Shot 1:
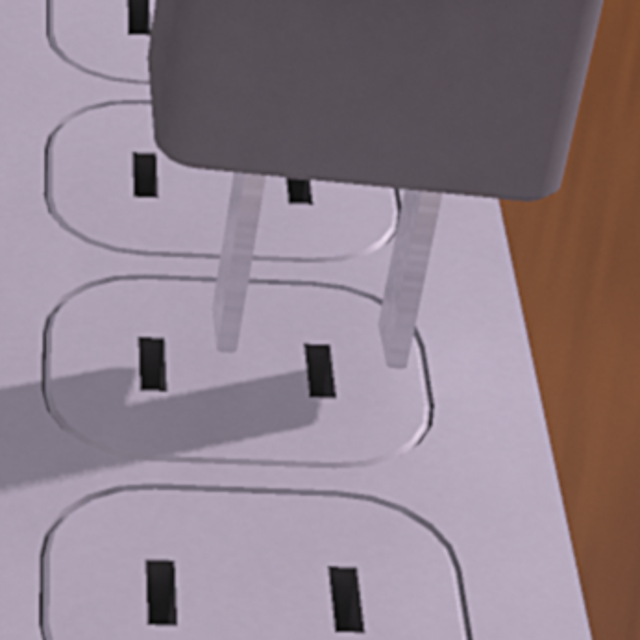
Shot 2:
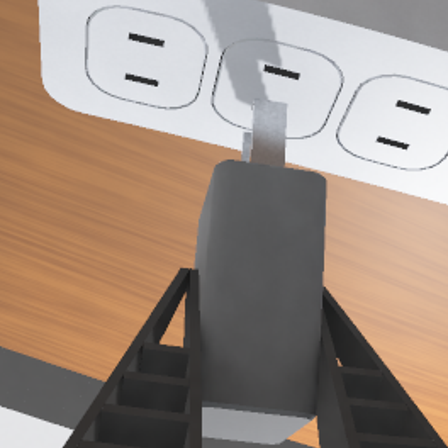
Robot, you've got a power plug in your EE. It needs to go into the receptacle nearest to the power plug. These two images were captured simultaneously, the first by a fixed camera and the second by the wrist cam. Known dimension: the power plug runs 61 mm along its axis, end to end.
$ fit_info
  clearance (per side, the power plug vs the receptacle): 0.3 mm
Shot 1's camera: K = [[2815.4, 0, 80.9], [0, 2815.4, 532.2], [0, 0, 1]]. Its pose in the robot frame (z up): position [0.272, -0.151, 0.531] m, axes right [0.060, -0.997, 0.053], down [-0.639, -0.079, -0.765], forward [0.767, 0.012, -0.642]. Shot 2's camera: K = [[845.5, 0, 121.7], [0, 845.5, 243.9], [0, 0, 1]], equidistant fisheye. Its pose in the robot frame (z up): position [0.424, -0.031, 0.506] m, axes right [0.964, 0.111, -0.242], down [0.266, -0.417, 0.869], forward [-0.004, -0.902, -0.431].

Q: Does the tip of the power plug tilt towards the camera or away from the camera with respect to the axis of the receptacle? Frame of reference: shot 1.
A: Towards

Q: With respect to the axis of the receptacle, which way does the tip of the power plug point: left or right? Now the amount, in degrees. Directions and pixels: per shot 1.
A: Left, 2.8°

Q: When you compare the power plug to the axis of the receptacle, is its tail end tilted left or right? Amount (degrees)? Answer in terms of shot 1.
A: Right, 2.8°

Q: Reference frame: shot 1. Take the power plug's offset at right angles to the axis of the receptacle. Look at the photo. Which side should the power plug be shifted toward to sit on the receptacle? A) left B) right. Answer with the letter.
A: A

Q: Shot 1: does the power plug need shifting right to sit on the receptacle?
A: no

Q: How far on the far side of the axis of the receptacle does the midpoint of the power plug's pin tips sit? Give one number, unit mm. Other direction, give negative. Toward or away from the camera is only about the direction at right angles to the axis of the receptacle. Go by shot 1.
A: -0.1
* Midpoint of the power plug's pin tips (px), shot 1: (307, 342)
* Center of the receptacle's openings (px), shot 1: (236, 367)
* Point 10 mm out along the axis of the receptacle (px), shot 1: (248, 257)
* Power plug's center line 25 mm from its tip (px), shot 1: (364, 31)
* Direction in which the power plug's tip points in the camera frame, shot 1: [-0.12, 0.83, 0.54]
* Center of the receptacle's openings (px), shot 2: (275, 92)
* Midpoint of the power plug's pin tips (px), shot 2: (264, 118)
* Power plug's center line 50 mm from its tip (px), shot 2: (246, 366)
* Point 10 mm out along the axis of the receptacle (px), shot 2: (267, 133)
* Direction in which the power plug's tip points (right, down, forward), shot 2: [0.13, -0.92, 0.38]
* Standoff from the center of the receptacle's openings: 3.1 mm
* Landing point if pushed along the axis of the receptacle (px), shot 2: (266, 106)
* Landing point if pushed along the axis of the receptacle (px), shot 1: (303, 375)

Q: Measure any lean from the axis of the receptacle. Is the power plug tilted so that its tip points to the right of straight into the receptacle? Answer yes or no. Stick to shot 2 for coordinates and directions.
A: no

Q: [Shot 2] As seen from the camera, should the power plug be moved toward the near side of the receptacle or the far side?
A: near
